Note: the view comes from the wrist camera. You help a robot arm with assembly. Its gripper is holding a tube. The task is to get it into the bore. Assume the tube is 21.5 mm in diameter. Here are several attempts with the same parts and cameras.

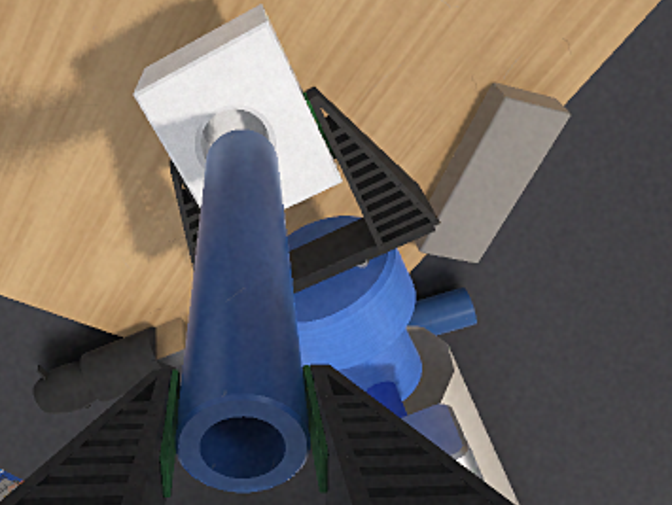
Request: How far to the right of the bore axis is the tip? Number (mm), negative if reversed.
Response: 2
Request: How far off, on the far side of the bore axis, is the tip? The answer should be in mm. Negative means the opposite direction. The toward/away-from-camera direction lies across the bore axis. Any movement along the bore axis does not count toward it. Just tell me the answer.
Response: -2
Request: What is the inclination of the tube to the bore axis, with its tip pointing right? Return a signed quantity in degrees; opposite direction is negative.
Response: 1
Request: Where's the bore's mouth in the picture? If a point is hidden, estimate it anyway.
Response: x=235, y=145
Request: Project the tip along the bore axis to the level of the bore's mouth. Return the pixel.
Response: x=240, y=139
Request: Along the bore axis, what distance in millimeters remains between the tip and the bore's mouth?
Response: 24 mm

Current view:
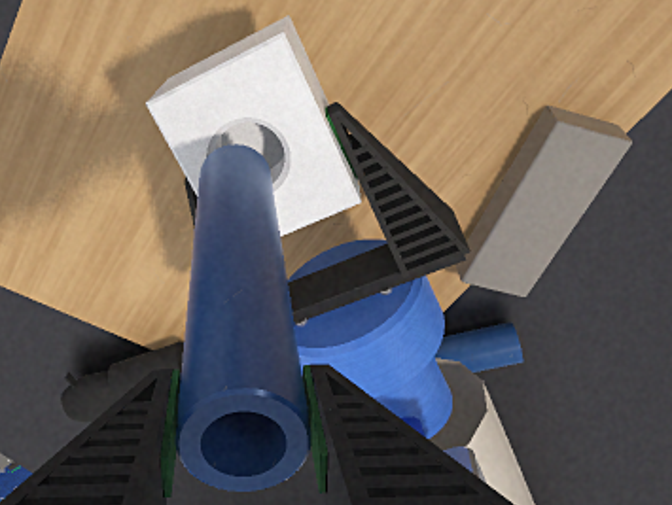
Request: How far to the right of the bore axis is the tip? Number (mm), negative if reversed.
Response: -2
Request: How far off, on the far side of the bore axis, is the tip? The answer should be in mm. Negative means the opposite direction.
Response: 3
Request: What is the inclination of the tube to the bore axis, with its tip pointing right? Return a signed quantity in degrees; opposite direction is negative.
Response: -7
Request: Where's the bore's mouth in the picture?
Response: x=248, y=159
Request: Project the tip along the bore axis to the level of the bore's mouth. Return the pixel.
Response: x=239, y=164
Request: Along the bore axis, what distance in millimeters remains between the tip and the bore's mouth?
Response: 13 mm

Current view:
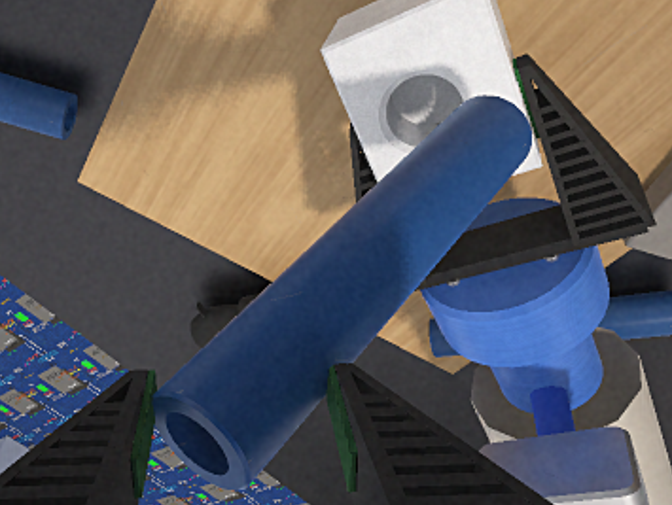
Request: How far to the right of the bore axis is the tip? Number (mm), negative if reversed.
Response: 18
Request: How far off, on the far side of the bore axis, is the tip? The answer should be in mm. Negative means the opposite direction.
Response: -5
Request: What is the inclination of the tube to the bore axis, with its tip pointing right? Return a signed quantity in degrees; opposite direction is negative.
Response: 24
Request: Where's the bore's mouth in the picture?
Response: x=423, y=114
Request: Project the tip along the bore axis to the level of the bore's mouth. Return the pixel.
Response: x=487, y=97
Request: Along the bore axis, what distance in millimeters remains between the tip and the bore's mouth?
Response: 28 mm

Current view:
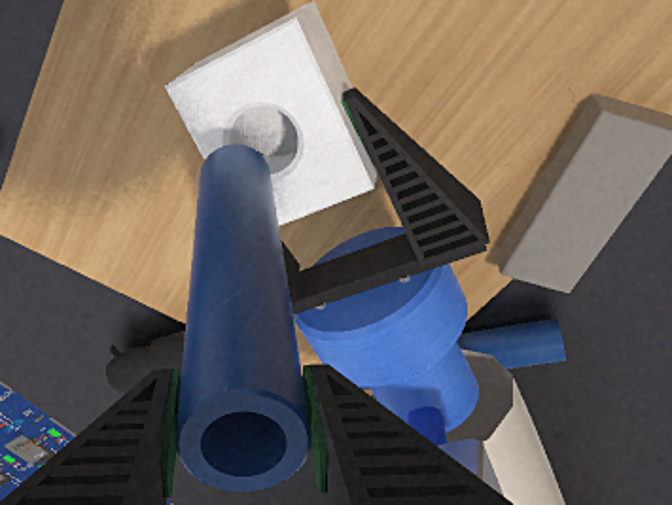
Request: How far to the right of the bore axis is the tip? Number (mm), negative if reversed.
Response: -4
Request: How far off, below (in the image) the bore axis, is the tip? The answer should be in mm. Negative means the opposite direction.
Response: 5
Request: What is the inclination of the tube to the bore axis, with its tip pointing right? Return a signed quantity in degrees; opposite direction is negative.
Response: -14
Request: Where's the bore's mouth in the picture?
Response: x=262, y=143
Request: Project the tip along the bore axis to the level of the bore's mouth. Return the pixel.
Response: x=250, y=155
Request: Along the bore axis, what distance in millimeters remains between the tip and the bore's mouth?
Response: 21 mm

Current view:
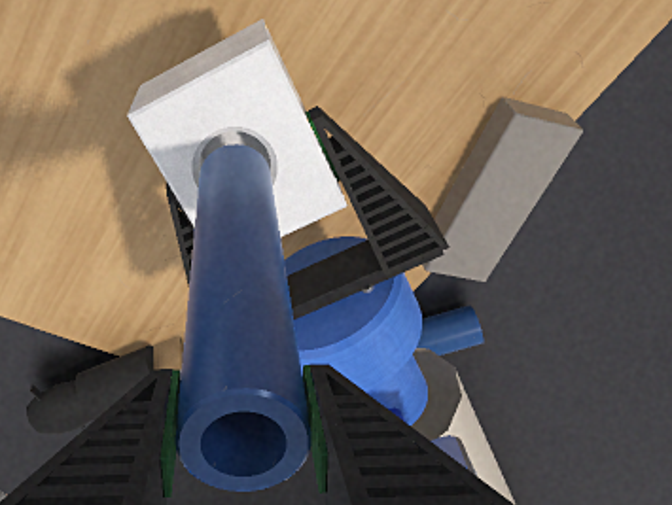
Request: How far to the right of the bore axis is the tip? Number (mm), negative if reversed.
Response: 0
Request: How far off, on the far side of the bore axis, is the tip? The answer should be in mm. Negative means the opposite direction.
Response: 0
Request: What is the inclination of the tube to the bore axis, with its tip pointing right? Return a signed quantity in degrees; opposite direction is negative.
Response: 0
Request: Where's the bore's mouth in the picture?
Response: x=234, y=168
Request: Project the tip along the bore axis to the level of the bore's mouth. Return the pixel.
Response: x=234, y=168
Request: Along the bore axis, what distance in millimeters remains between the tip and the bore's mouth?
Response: 9 mm

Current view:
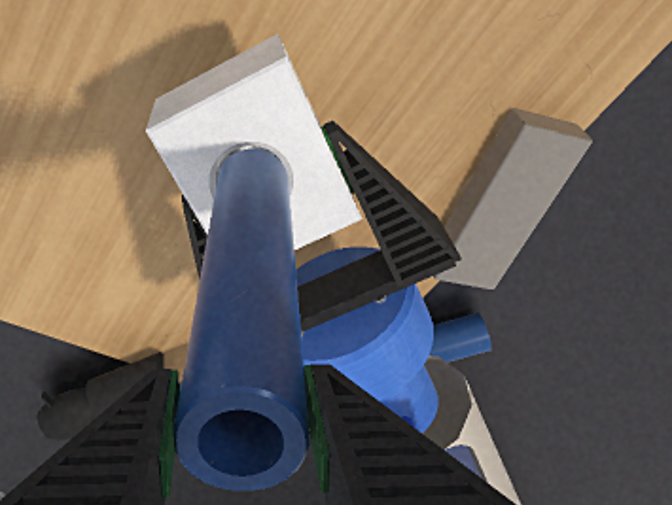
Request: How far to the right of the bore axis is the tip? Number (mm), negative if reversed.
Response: 0
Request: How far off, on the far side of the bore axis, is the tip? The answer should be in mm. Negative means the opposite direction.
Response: -3
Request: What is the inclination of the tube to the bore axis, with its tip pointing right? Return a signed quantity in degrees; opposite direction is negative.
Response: 3
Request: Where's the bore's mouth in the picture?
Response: x=251, y=182
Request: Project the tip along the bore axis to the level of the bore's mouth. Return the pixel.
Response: x=252, y=172
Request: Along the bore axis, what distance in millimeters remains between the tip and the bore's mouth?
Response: 9 mm

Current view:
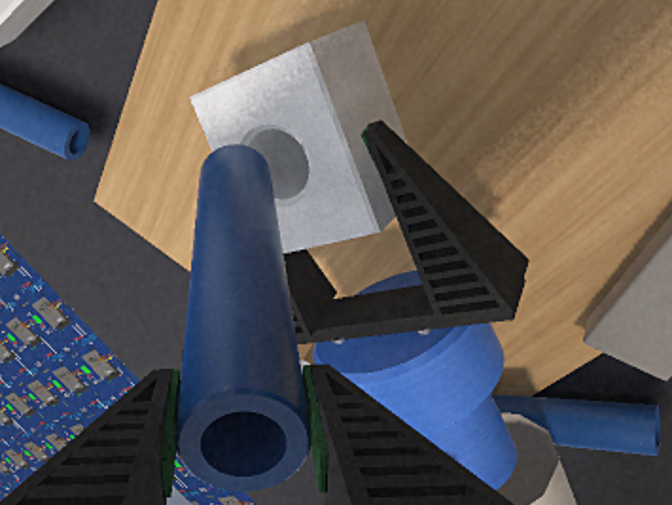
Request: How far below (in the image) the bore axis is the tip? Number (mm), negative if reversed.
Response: -3
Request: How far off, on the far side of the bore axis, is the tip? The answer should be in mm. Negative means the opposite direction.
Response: 5
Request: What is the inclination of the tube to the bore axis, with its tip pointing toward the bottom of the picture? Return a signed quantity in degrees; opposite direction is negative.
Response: -19
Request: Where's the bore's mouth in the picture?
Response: x=273, y=166
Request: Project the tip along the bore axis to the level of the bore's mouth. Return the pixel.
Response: x=258, y=164
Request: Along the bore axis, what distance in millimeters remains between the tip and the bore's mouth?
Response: 14 mm

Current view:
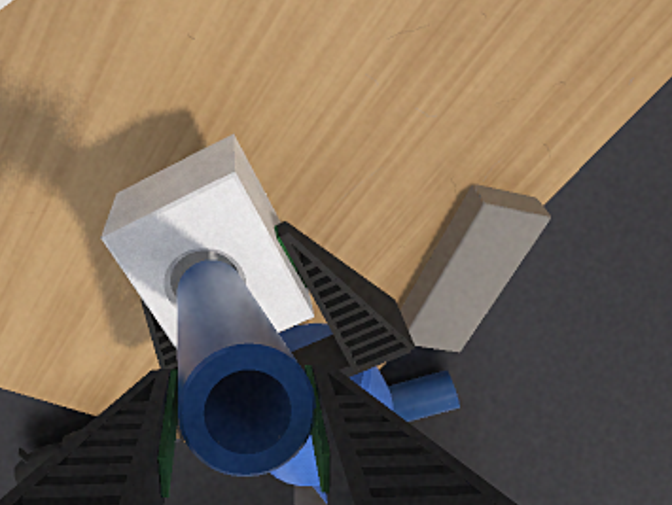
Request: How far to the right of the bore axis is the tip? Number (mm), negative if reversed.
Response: 2
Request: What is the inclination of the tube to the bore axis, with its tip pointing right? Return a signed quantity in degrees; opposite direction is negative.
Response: -3
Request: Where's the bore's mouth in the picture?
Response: x=205, y=284
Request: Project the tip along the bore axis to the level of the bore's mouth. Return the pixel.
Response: x=211, y=284
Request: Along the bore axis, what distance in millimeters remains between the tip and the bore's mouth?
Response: 6 mm
